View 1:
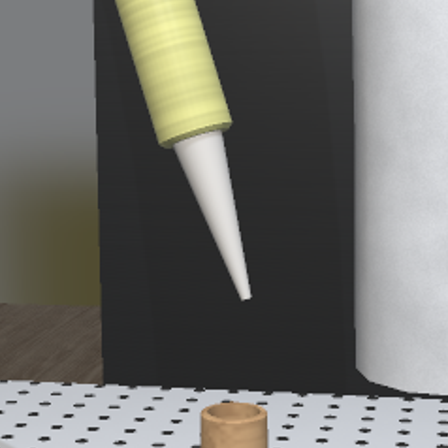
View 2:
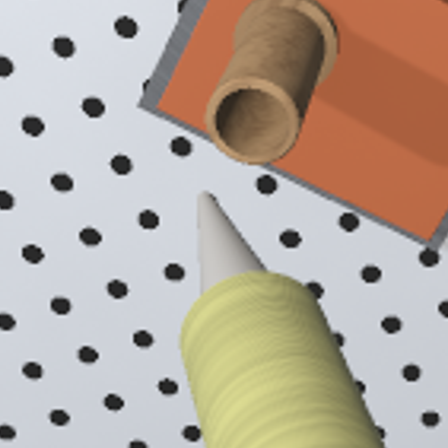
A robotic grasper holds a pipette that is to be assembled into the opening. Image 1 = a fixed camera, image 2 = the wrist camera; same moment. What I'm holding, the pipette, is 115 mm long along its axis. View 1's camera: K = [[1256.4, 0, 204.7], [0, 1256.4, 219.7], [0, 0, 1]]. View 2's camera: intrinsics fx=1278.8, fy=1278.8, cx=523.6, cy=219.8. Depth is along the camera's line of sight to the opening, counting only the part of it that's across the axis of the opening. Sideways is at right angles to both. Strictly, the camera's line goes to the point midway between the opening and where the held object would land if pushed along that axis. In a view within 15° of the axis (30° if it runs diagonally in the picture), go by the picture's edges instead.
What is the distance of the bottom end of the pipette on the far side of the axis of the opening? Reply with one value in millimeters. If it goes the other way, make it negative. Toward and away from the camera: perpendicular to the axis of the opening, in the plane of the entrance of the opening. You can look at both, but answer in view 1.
0
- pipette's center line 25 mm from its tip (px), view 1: (211, 185)
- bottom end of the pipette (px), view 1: (246, 298)
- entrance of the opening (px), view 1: (234, 411)
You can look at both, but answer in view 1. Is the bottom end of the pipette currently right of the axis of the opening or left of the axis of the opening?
right
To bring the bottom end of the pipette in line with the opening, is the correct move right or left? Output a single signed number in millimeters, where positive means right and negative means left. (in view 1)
-3
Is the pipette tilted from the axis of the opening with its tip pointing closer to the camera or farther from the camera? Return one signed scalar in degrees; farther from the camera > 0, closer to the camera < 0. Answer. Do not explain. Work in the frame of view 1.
-10.1
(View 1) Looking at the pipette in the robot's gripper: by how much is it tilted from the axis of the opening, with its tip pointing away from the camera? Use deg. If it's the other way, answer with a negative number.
-10.1
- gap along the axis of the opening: 25 mm
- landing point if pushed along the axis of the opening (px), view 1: (247, 411)
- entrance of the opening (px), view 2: (252, 123)
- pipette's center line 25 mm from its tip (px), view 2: (235, 286)
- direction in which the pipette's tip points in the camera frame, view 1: [0.29, 0.96, -0.04]
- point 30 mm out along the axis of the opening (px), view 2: (215, 208)
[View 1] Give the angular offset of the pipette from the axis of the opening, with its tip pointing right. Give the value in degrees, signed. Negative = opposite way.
16.5
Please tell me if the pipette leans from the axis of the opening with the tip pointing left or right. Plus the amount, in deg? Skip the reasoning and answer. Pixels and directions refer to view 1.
16.5° right
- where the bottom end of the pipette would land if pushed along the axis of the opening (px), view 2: (235, 129)
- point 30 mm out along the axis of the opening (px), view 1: (232, 273)
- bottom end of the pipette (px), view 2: (204, 198)
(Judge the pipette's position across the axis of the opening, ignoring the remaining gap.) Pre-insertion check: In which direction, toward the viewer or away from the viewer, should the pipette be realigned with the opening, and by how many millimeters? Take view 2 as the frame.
Toward the viewer, 2 mm
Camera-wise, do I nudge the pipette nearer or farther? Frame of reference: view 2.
nearer
